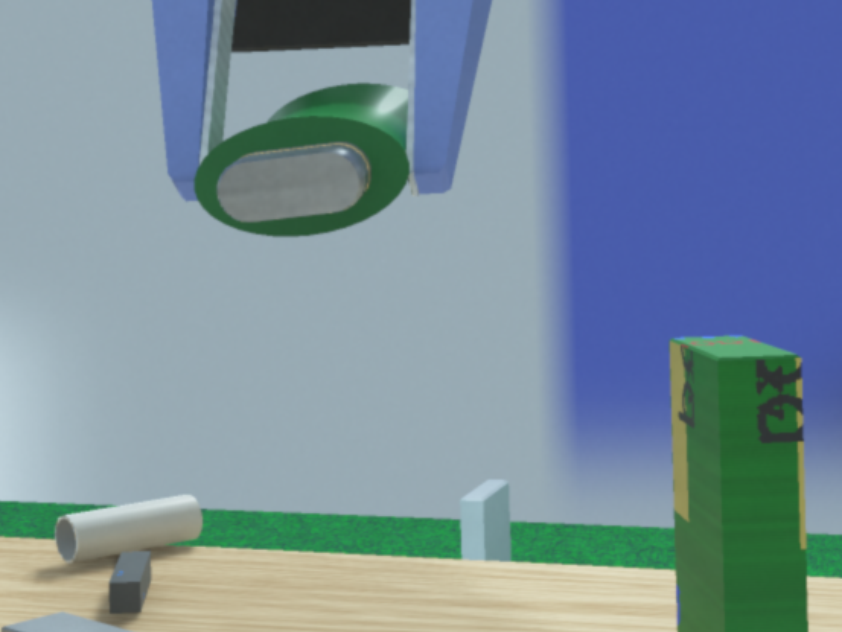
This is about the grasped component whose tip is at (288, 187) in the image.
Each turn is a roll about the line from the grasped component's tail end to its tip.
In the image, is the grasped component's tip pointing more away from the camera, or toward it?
Toward
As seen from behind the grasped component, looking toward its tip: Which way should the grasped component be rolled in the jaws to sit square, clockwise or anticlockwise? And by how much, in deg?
5 degrees anticlockwise
